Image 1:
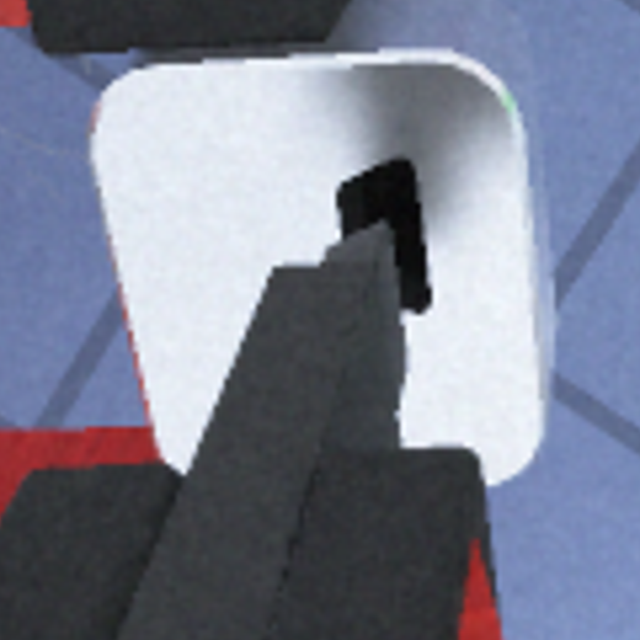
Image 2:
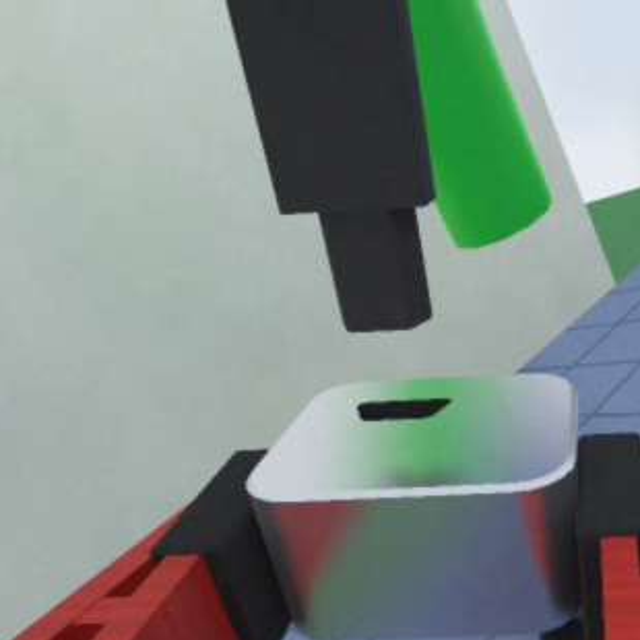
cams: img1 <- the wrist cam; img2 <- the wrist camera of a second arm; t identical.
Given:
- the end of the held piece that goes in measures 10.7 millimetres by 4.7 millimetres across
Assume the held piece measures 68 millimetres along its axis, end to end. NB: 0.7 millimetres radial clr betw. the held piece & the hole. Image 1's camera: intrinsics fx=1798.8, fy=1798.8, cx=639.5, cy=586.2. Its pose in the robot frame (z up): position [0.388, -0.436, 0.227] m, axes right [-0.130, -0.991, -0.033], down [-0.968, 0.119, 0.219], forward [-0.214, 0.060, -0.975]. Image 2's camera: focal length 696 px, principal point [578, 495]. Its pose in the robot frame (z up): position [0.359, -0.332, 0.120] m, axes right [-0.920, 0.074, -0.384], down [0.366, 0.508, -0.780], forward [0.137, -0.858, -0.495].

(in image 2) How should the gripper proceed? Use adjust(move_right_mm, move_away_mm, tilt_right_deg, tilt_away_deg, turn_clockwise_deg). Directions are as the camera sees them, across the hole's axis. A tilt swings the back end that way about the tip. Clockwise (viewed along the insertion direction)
adjust(0.0, 0.0, 0, 0, 0)
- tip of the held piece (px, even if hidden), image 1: [366, 296]
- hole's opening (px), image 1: [383, 238]
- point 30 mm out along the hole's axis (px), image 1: [327, 427]
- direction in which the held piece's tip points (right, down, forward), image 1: [-0.01, -0.53, 0.85]
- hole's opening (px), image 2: [401, 409]
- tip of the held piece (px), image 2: [384, 325]
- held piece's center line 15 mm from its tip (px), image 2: [356, 184]
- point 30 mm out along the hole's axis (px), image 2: [346, 137]
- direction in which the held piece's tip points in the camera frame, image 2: [0.05, 0.86, 0.51]
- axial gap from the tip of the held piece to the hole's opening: 10.6 mm
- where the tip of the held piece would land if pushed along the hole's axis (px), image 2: [401, 409]
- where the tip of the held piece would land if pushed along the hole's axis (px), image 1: [383, 238]
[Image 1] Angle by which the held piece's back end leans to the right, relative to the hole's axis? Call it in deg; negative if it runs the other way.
0
